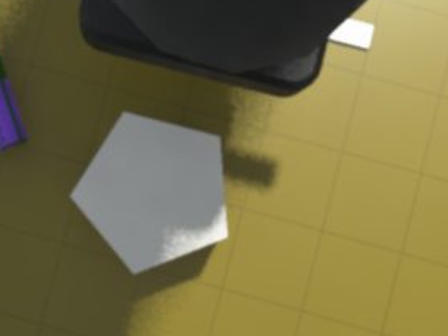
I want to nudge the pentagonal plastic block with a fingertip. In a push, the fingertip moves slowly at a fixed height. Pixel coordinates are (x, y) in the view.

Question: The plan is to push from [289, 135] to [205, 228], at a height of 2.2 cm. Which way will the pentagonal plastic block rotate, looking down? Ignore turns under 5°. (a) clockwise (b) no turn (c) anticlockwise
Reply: a
